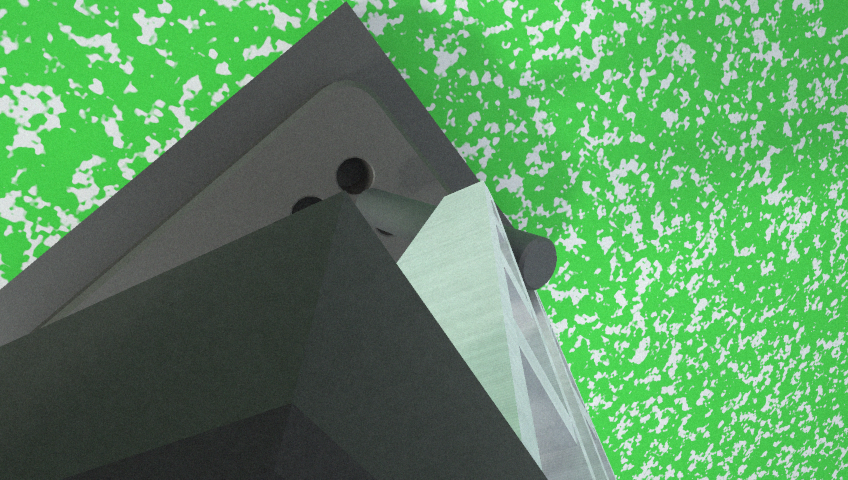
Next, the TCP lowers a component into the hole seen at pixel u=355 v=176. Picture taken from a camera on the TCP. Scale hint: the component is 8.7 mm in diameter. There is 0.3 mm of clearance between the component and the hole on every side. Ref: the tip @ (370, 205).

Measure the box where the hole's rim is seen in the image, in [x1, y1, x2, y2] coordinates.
[336, 157, 373, 194]
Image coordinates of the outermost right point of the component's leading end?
(383, 203)
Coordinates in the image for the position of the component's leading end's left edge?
(356, 207)
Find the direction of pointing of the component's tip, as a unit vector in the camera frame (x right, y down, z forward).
[-0.58, -0.22, 0.78]
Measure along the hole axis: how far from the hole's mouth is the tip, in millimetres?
Unclear from nearly end-on: about 0 to 13 mm. A side view would help.
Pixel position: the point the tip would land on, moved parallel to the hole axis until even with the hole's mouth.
(363, 199)
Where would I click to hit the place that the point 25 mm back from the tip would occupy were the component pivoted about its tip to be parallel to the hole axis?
(396, 228)
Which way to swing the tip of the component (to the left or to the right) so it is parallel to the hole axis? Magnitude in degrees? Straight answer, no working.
17.5 degrees right
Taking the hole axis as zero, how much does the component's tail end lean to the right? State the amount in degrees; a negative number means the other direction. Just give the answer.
17.5
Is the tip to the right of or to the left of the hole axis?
right
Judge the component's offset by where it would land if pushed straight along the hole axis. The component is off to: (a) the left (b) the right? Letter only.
b
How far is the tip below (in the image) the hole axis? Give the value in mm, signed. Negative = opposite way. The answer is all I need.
6.0
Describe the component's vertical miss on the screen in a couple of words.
Too far down
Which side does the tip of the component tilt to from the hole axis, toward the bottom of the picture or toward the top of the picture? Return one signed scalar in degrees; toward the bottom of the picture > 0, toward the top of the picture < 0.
-1.1
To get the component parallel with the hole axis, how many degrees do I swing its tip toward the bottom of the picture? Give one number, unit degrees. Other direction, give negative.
1.1
